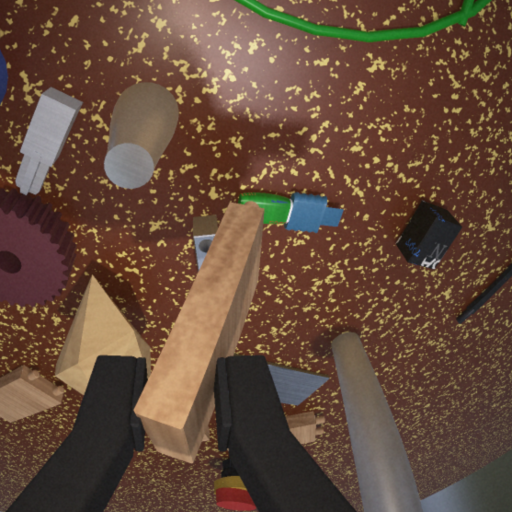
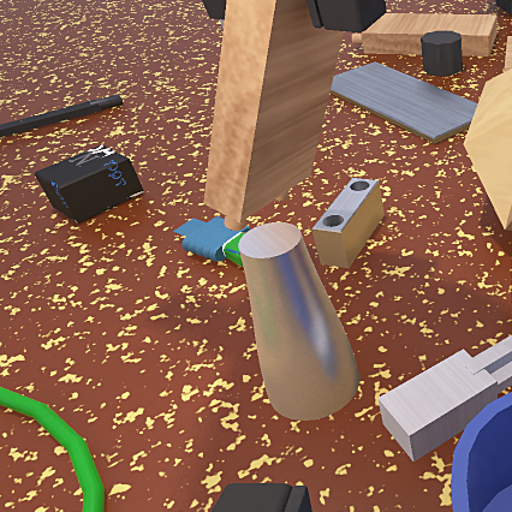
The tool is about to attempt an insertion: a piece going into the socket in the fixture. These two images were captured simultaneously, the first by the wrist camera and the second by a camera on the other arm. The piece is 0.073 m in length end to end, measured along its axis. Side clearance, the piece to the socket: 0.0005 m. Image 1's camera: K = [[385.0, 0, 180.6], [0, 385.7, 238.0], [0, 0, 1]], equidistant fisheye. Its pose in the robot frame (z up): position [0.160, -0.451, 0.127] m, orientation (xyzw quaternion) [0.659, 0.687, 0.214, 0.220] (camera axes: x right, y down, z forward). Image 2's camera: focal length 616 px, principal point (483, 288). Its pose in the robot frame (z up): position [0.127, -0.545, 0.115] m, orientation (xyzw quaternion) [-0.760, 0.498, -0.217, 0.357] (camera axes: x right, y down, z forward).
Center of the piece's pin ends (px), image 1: (250, 229)
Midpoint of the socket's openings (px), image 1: (209, 266)
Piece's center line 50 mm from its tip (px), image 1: (201, 359)
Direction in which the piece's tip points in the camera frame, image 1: [0.36, -0.67, 0.64]
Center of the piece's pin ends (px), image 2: (257, 210)
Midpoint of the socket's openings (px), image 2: (346, 202)
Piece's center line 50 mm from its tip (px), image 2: (288, 34)
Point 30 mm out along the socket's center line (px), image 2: (328, 109)
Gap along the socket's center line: 9 mm
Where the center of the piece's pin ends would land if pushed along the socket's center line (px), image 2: (265, 236)
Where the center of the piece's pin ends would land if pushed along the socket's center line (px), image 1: (247, 215)

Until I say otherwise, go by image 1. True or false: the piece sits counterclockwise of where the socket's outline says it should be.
False.

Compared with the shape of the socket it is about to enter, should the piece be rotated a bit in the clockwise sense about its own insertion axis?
No

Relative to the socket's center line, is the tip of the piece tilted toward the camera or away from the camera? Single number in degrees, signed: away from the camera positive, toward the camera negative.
-7

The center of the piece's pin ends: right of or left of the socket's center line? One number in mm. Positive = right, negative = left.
16

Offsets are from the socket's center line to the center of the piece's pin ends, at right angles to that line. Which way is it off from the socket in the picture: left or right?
Right

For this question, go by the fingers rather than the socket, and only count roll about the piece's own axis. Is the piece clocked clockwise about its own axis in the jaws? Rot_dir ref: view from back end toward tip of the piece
No

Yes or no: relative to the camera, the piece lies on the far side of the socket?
No

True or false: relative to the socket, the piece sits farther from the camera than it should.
False

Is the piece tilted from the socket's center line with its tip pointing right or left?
Right

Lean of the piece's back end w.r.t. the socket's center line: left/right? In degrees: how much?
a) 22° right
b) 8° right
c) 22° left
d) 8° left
c

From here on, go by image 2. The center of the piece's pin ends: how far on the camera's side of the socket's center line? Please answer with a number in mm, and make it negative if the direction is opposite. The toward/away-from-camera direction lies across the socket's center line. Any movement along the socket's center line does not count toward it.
9
